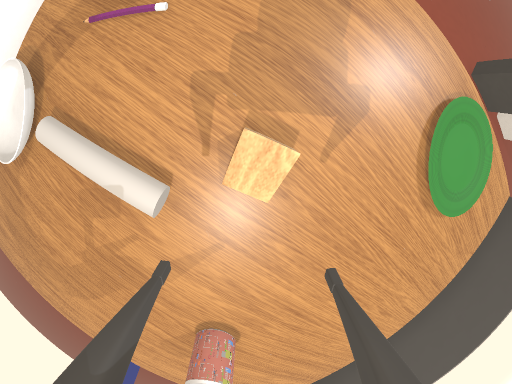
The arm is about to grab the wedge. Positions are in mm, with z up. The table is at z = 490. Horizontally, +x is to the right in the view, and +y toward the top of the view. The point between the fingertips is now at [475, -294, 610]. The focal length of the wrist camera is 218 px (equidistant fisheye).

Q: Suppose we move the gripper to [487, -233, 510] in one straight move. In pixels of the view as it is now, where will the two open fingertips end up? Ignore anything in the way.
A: [208, 152] and [313, 158]

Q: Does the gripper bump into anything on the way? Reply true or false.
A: false
